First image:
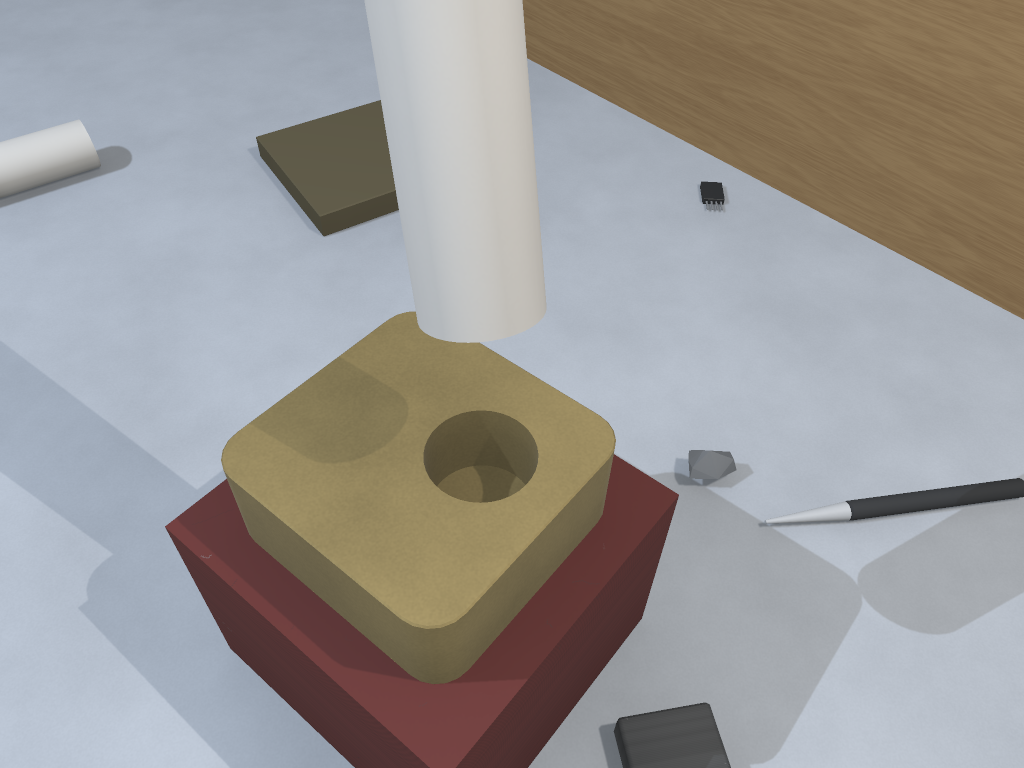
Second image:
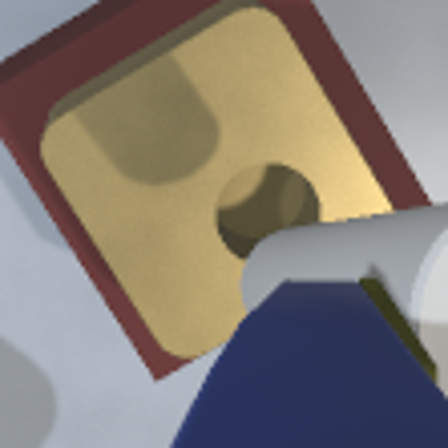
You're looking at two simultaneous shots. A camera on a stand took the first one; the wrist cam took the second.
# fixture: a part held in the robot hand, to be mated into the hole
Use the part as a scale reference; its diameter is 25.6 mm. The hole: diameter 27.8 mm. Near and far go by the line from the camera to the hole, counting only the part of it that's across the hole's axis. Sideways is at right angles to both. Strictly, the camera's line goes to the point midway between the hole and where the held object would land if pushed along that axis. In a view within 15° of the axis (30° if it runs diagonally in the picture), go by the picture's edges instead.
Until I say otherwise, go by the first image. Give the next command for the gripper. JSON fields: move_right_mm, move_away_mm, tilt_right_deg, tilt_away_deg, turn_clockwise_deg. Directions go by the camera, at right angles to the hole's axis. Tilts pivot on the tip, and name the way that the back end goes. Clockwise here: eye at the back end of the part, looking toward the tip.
{"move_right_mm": -0.5, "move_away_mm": 1.4, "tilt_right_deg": 6, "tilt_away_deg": -18, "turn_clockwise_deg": 0}
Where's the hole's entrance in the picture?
(481, 454)
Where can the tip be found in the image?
(481, 312)
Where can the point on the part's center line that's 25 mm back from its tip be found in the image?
(466, 188)
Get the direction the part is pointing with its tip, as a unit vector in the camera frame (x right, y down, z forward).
[0.09, 0.86, 0.50]
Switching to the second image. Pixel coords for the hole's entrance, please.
(268, 214)
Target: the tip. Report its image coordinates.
(299, 287)
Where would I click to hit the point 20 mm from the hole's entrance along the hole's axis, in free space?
(279, 239)
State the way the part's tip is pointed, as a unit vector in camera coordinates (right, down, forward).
[0.00, 0.21, 0.98]
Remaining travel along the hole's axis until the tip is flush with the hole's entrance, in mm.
48.2 mm
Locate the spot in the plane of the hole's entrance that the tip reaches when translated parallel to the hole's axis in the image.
(268, 220)
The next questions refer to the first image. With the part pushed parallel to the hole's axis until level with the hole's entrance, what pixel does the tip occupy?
(483, 458)
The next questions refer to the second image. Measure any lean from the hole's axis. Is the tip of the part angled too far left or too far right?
Too far left
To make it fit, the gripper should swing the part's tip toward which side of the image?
Right
